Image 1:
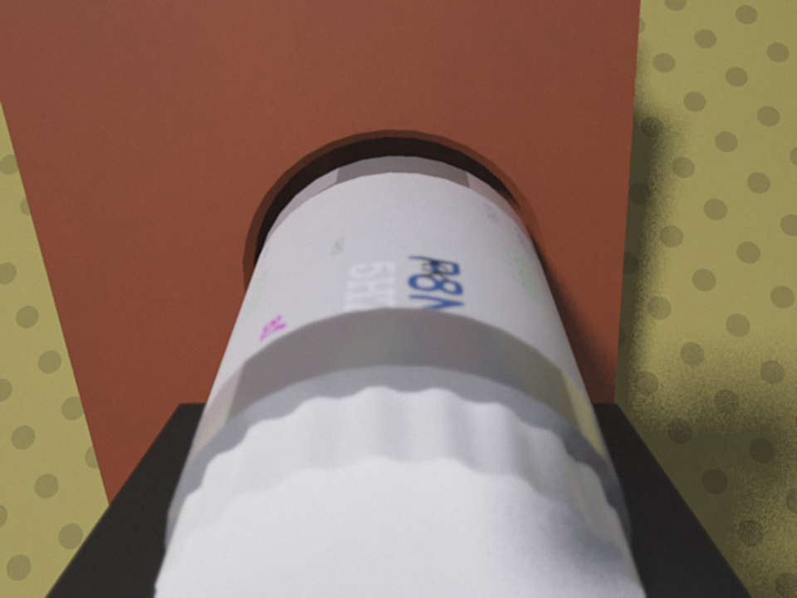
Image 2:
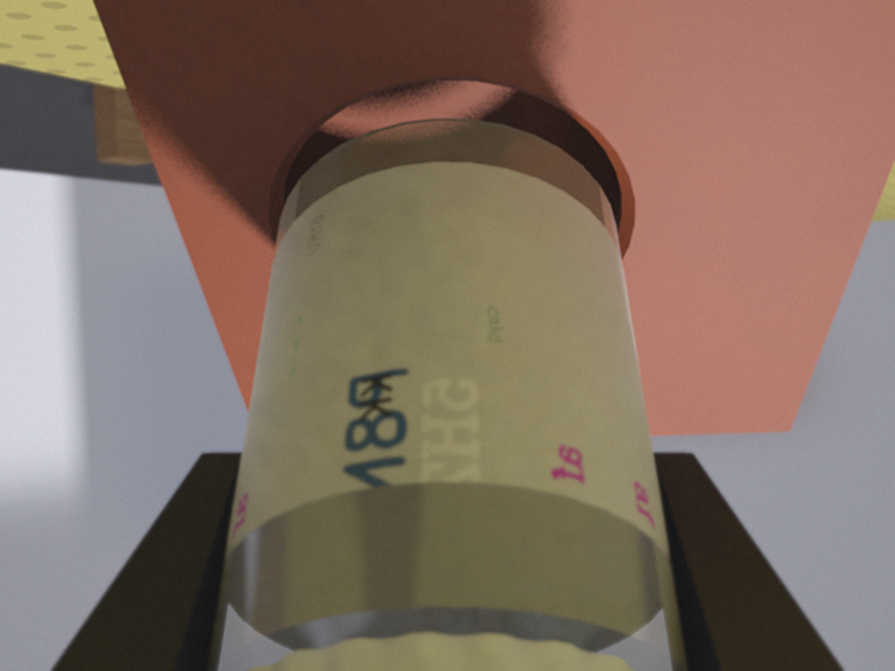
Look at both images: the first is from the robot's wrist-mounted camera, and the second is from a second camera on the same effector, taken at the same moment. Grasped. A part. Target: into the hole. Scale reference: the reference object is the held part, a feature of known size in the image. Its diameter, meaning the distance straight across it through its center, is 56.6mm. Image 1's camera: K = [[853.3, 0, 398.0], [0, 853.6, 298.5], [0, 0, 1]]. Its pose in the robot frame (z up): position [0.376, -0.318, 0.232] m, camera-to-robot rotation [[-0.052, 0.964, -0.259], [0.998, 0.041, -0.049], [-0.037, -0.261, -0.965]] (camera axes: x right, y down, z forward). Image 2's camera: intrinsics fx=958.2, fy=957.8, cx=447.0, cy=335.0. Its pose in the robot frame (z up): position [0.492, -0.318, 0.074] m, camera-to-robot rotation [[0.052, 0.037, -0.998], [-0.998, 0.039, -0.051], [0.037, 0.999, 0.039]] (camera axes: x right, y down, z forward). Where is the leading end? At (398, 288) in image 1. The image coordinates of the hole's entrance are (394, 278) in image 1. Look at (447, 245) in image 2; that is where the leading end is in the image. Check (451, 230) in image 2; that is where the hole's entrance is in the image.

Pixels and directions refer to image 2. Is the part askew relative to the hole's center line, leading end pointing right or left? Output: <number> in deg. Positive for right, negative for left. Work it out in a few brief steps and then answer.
Leading end at (447, 245)
50 mm back along its center line: (447, 505)
If it were straight, that would be at (446, 505)
The difference has a component of 0.9 px right
At about 7.32 px/mm, that's 0.9 / 7.32 = 0.1 mm
Its tail end leans asin(0.1 / 50) = 0° that way
So: 0

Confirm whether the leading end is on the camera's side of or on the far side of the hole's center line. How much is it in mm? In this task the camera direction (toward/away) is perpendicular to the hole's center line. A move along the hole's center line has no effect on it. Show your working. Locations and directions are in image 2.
Image 2: leading end at (447, 245), hole at (451, 230)
Image 1: leading end at (398, 288), hole at (394, 278)
Let g be the gap along the axis, d the offset away from image 2's camera, and s the offset to the right in image 2
s ≈ -0.8 mm
In image 2 it looks 2.6 mm out along the axis: 0.7 g + 0.72 d = 2.6
In image 1 it looks 2.0 mm out along the axis: 0.43 g - 0.9 d + 0.01 s = 2.0
Solving: g = 4.0 mm, d = -0.3 mm
So: 0.3 mm to the camera's side

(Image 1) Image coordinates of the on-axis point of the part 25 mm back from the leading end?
(398, 350)

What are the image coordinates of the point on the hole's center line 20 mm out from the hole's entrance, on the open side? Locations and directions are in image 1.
(394, 324)

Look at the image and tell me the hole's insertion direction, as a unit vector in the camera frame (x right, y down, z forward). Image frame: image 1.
[0.00, -0.45, 0.89]

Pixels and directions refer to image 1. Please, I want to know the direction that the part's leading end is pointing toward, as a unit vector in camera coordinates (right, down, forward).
[0.00, -0.45, 0.89]

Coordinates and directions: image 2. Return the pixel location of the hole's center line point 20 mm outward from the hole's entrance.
(452, 318)

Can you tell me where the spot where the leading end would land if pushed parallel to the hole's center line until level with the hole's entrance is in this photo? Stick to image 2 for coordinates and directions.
(447, 229)

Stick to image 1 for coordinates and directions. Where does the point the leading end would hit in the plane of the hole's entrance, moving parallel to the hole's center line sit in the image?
(398, 279)
